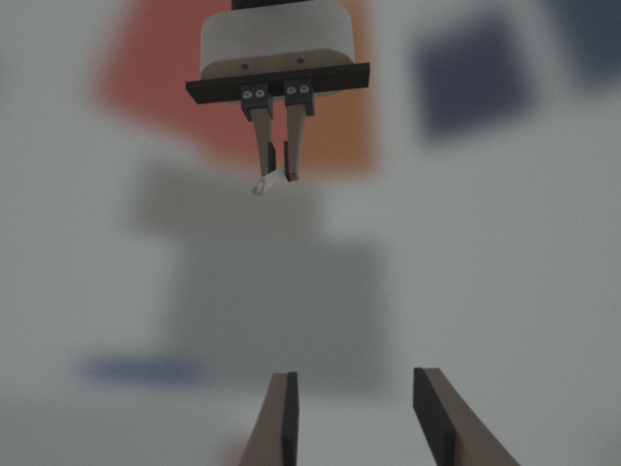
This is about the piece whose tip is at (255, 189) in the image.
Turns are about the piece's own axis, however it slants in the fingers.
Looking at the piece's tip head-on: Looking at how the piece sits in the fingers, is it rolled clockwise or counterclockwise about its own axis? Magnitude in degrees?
31 degrees clockwise
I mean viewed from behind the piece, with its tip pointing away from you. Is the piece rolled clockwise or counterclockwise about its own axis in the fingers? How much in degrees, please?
31 degrees counterclockwise
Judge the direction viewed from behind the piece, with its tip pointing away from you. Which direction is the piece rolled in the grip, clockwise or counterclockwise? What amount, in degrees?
31 degrees counterclockwise
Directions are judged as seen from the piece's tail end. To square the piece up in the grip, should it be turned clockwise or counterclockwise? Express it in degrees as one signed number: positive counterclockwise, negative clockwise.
-31
